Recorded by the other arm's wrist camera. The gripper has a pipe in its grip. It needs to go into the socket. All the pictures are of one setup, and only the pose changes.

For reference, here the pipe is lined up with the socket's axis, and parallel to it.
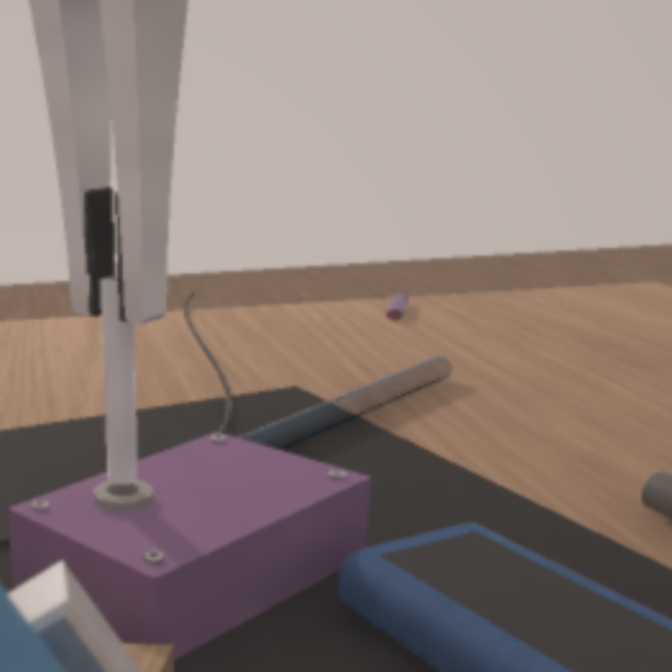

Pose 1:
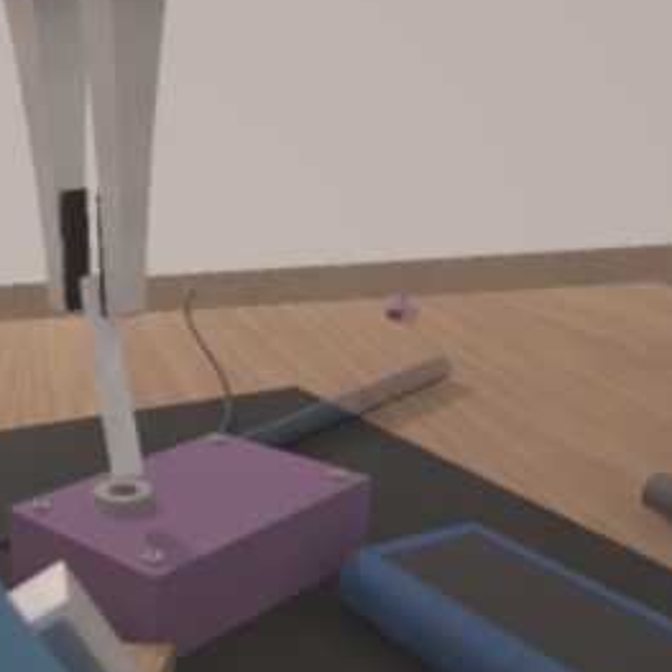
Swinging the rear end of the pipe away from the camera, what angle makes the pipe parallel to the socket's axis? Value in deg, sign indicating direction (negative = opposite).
-25
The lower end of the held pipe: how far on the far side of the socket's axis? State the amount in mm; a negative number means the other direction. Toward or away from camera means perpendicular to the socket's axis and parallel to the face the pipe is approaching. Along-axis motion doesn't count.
-7.1
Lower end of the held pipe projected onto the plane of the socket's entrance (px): [129, 501]

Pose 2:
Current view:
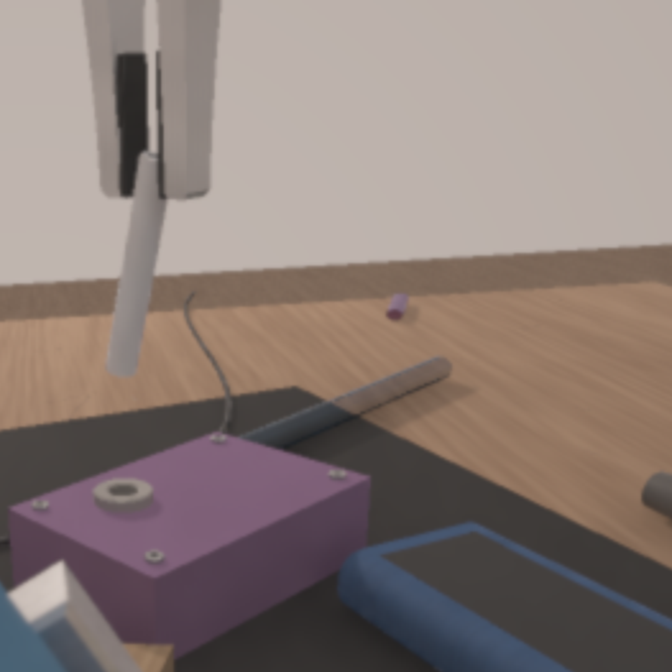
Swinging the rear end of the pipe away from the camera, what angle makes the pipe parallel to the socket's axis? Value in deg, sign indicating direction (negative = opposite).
9
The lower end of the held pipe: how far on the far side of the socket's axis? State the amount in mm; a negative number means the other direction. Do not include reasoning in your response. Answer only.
-3.6
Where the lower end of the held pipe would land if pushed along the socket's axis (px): [124, 495]

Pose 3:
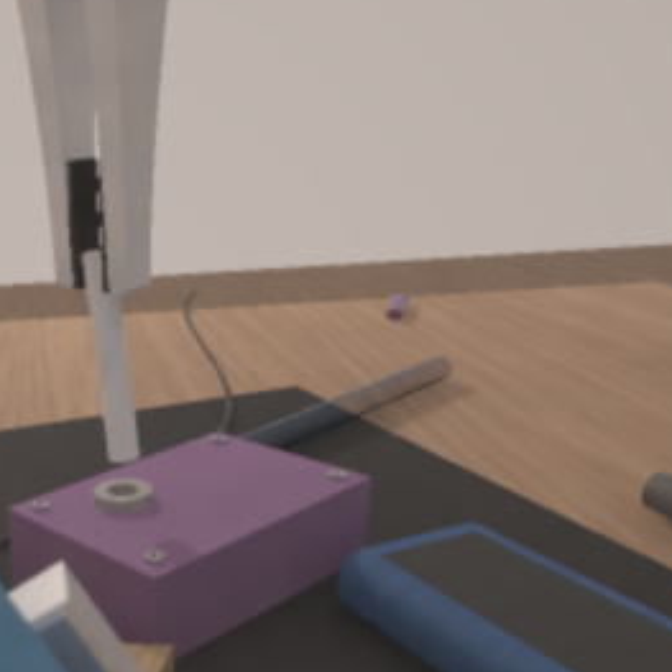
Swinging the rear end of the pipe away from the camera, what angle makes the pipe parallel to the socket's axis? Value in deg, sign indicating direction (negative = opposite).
-5
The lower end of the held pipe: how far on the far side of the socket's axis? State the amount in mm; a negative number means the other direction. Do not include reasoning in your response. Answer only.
-3.6
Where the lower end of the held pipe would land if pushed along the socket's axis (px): [125, 495]

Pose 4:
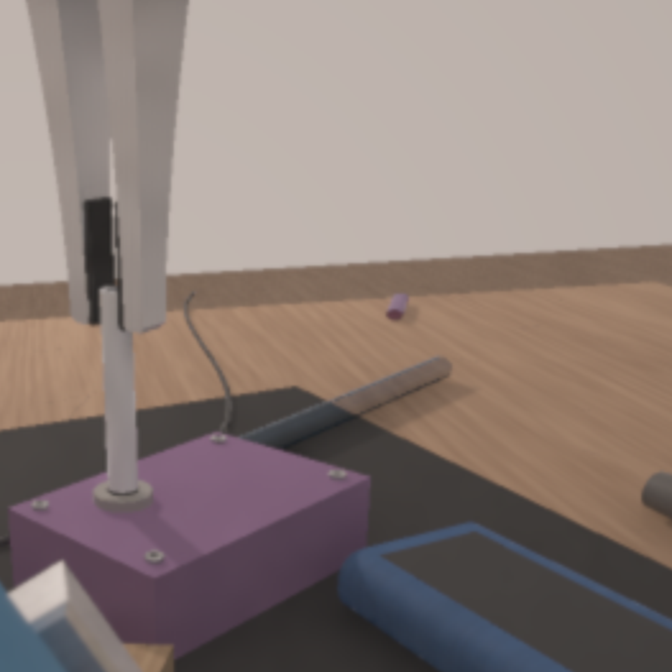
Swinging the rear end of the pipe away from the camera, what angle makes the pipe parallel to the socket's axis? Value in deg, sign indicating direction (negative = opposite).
0
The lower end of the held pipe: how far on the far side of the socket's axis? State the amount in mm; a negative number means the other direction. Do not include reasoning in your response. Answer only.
-0.1
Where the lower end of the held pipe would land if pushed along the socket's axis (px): [123, 489]

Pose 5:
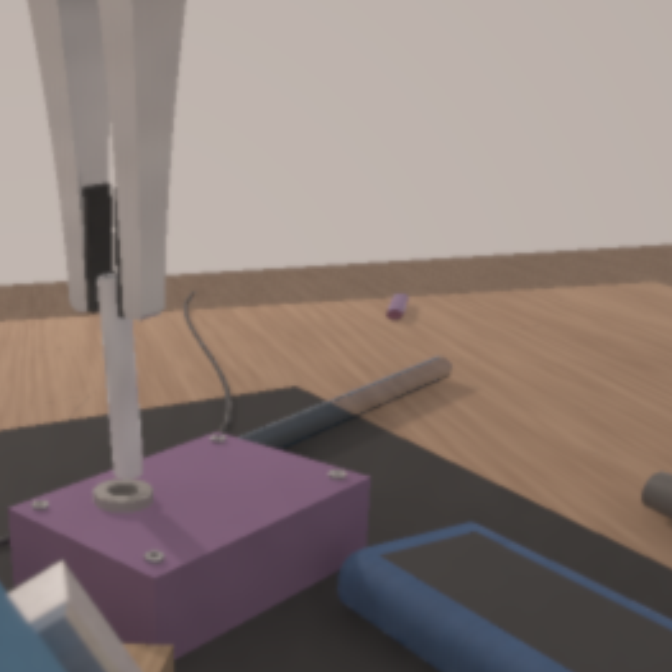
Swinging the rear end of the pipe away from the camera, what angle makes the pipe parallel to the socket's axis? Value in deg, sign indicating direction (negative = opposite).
3
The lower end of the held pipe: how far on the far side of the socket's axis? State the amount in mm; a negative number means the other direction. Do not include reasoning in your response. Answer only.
1.4
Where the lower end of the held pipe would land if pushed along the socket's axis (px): [129, 486]

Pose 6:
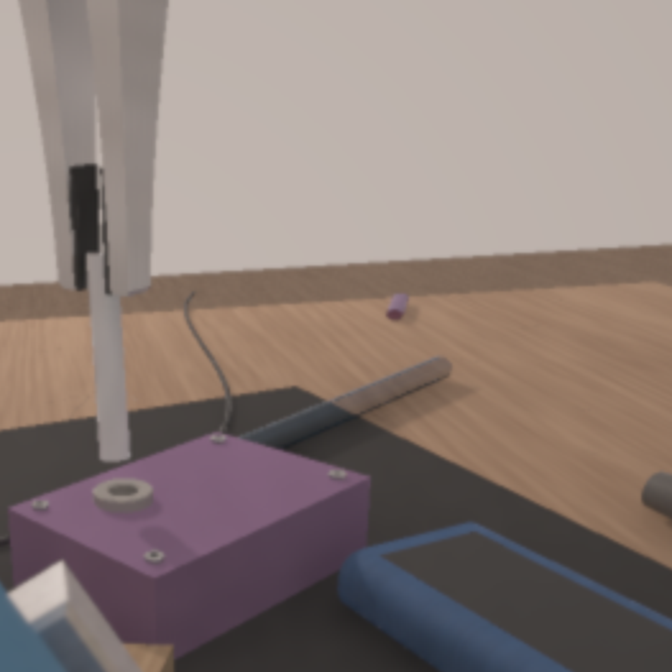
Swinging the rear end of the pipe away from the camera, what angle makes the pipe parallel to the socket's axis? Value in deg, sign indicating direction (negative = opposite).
-8
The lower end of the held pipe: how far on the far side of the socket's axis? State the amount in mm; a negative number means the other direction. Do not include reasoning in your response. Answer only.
0.4
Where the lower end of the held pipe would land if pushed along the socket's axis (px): [116, 488]

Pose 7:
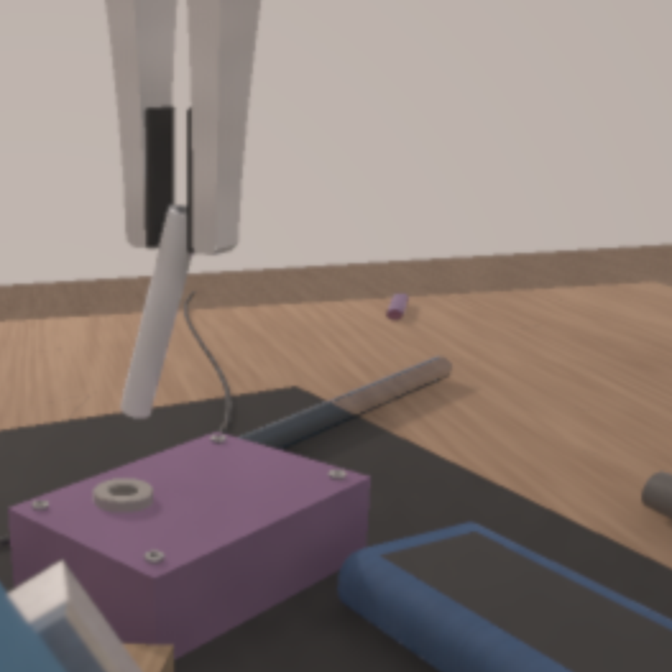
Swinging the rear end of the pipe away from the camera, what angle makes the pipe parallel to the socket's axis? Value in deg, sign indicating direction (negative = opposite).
12
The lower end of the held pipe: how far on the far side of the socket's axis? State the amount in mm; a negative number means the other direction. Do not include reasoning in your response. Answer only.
-2.9
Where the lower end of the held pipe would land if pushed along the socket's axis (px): [137, 493]
